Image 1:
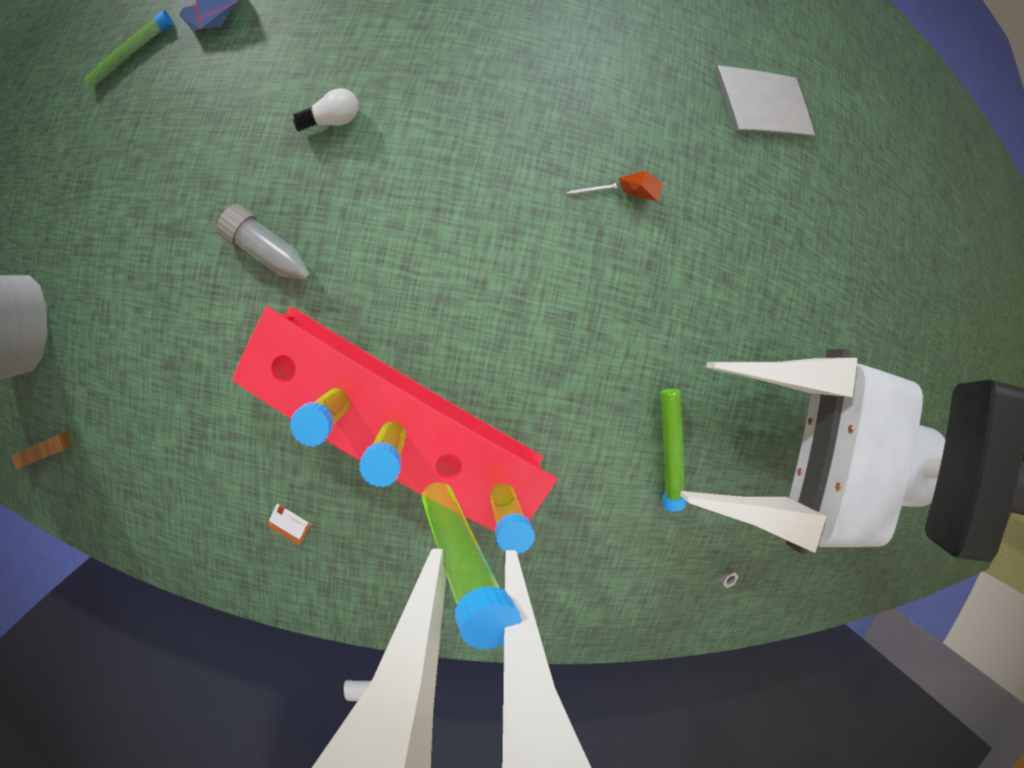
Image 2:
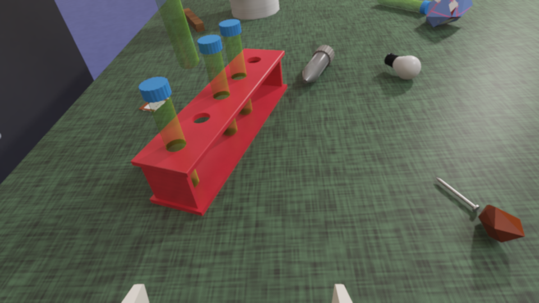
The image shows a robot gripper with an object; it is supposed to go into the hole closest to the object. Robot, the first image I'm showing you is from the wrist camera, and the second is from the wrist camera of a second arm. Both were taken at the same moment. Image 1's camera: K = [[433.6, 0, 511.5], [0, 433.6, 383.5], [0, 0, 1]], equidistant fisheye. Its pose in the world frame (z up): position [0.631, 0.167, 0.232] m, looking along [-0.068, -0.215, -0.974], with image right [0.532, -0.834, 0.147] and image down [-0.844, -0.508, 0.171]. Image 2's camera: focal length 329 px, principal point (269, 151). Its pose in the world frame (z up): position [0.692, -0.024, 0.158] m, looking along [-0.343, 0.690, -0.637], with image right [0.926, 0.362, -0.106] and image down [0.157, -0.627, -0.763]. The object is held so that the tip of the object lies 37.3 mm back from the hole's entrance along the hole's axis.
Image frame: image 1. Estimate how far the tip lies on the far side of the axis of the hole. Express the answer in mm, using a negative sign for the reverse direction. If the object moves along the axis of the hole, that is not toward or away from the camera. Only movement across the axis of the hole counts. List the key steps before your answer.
Image 1: tip at (437, 495), hole at (448, 466)
Image 2: tip at (189, 63), hole at (200, 118)
Let g be the gap along the axis, d the offset away from image 1's camera, and s the offset to the right in image 1
s ≈ -4.9 mm
In image 1 it looks 11.4 mm out along the axis: 0.35 g + 0.93 d + 0.03 s = 11.4
In image 2 it looks 34.1 mm out along the axis: 0.85 g + 0.09 d - 0.52 s = 34.1
Solving: g = 37.3 mm, d = -1.6 mm
=> -1.6
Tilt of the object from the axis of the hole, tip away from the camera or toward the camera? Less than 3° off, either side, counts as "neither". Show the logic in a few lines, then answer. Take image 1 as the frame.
Tip at (437, 495)
50 mm back along its center line: (466, 568)
If it were straight, that would be at (435, 566)
The difference has a component of 3.4 px away from the camera
At about 2.78 px/mm, that's 3.4 / 2.78 = 1.2 mm
Its rear end leans asin(1.2 / 50) = 1° that way, so its tip points toward the camera
=> neither
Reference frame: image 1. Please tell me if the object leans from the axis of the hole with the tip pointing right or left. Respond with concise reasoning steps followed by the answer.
Tip at (437, 495)
50 mm back along its center line: (466, 568)
If it were straight, that would be at (435, 566)
The difference has a component of 30.6 px right
At about 3.45 px/mm, that's 30.6 / 3.45 = 8.9 mm
Its rear end leans asin(8.9 / 50) = 10° that way, so its tip points left
=> Left
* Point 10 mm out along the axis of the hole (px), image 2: (197, 105)
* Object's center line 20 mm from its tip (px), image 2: (179, 34)
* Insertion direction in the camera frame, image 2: [0.11, 0.76, 0.64]
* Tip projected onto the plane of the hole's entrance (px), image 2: (203, 113)
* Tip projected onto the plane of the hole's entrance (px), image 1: (438, 463)
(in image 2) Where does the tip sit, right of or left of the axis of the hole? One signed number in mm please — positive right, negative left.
2.6
